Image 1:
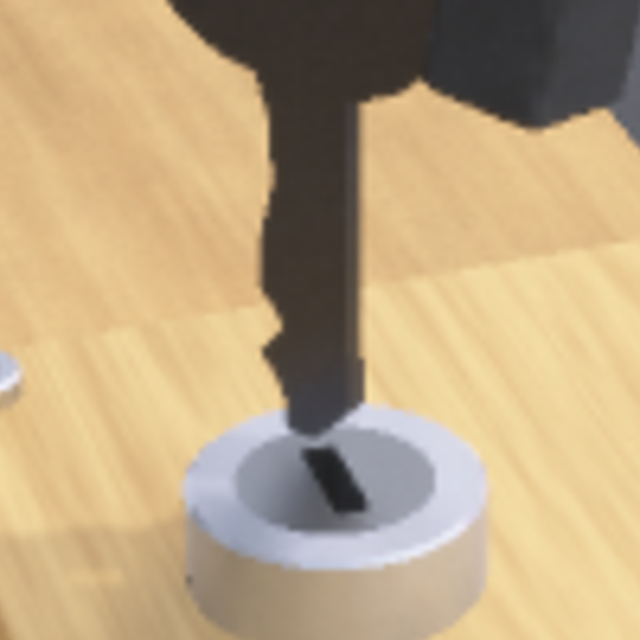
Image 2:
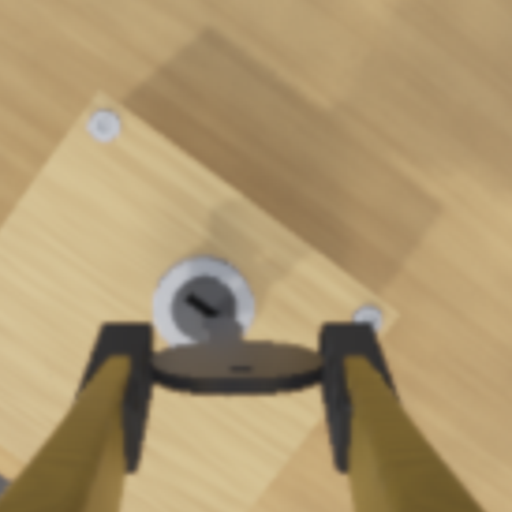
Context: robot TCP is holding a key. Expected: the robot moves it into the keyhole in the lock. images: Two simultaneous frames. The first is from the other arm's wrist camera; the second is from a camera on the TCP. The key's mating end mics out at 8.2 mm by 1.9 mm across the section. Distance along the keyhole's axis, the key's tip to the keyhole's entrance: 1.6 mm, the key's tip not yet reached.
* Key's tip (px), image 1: (308, 428)
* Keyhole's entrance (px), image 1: (335, 480)
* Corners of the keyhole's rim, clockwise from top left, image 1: (299, 451), (334, 444), (372, 509), (336, 516)
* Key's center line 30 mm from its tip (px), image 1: (302, 41)
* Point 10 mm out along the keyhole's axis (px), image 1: (332, 356)
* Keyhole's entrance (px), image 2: (203, 308)
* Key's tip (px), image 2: (223, 320)
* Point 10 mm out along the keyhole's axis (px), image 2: (206, 317)
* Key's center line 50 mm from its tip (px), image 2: (240, 379)
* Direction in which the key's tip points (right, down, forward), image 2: [-0.07, -0.15, 0.99]
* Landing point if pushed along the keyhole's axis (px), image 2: (223, 319)
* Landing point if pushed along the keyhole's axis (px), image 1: (309, 448)

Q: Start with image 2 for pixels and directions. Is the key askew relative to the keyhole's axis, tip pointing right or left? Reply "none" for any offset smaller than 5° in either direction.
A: none

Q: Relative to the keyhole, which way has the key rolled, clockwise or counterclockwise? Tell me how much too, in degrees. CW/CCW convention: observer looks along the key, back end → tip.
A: Counterclockwise, 37.0°

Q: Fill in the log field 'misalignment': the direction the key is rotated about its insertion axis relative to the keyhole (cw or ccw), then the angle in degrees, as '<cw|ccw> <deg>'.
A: ccw 37.0

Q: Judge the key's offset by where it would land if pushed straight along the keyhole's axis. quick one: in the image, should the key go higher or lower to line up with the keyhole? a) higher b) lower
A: a

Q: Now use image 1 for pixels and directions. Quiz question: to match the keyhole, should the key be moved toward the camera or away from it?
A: Toward it

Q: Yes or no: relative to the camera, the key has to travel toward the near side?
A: Yes

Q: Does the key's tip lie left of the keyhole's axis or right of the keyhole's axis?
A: Left

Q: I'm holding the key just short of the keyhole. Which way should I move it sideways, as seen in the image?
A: Right.
